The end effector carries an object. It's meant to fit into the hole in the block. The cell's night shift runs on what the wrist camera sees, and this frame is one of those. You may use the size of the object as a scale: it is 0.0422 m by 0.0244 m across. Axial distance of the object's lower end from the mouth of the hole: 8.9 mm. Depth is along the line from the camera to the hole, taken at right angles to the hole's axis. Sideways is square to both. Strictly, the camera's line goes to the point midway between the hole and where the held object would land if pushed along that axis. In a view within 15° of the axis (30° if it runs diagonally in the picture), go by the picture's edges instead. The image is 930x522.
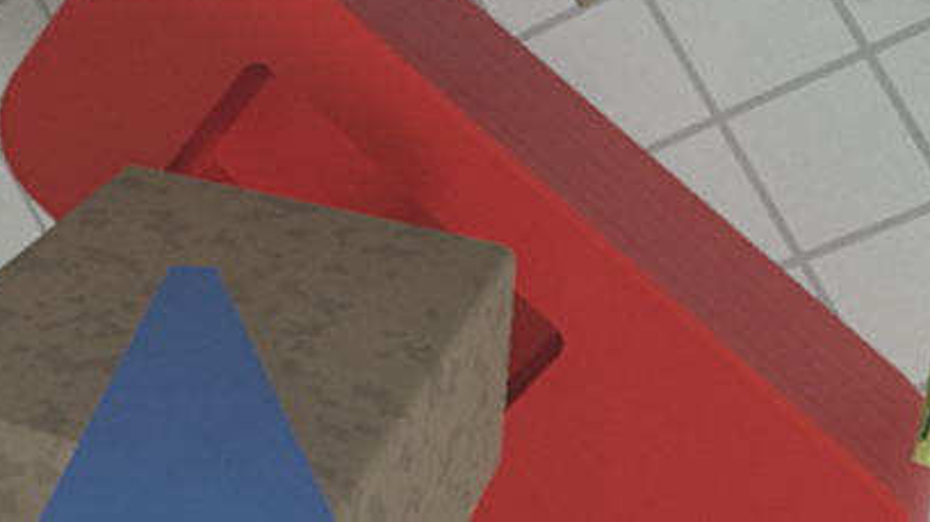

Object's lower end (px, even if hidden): (306, 311)
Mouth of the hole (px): (339, 274)
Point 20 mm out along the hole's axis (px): (264, 352)
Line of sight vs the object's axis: 34 degrees
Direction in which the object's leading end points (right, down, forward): [0.43, -0.24, 0.87]
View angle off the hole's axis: 31 degrees
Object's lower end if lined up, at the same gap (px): (307, 307)
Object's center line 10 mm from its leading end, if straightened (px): (267, 351)
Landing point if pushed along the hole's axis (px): (337, 277)
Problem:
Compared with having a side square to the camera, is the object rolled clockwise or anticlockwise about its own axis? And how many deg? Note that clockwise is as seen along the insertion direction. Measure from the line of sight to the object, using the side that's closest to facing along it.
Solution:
Anticlockwise, 33 degrees
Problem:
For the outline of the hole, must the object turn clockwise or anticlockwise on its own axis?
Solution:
Clockwise
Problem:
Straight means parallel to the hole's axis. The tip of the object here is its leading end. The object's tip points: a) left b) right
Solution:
a
